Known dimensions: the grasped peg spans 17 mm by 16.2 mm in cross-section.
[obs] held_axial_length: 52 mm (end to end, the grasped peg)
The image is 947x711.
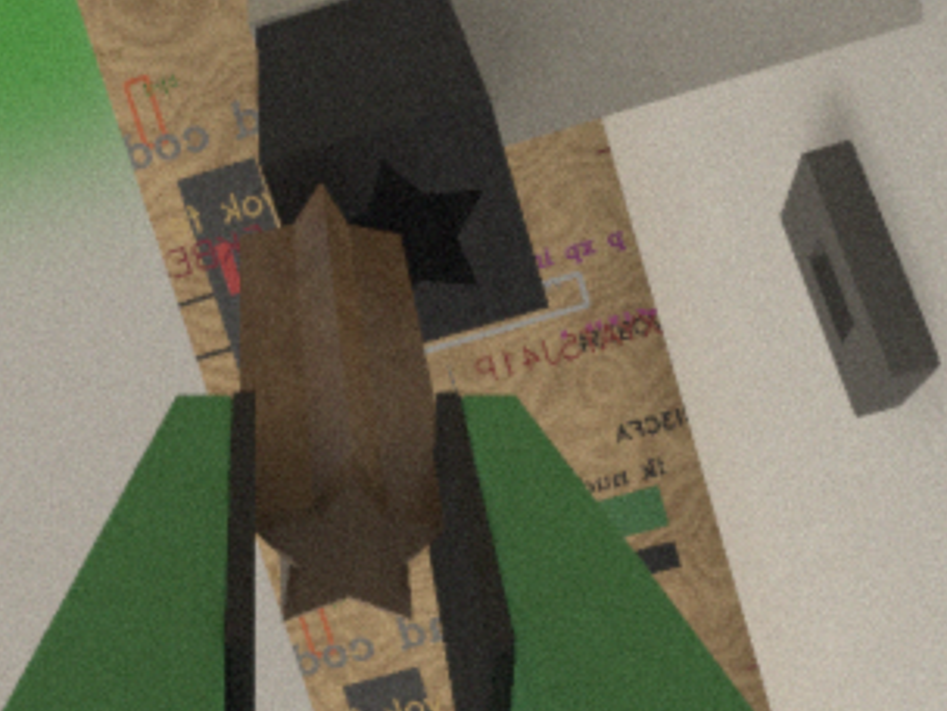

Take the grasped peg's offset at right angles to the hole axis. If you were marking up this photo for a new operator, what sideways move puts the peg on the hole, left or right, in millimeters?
Right, 9.7 mm
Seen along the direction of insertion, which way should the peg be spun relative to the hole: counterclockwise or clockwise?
It should be spun counterclockwise.
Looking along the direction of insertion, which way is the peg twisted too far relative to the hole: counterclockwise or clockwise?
clockwise
